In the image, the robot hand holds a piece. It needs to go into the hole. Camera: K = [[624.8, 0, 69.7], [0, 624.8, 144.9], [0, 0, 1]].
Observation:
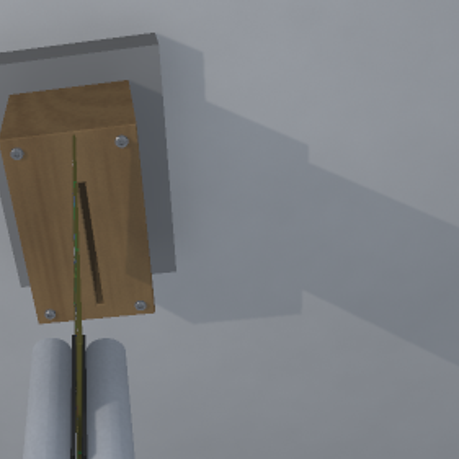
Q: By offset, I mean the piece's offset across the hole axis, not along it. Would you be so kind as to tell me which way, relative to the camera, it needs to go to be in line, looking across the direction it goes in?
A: Away from the camera
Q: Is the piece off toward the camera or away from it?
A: toward
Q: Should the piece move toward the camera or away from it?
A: away
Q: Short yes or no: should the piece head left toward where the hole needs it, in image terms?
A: No
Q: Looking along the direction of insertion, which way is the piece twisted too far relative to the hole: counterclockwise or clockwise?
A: clockwise
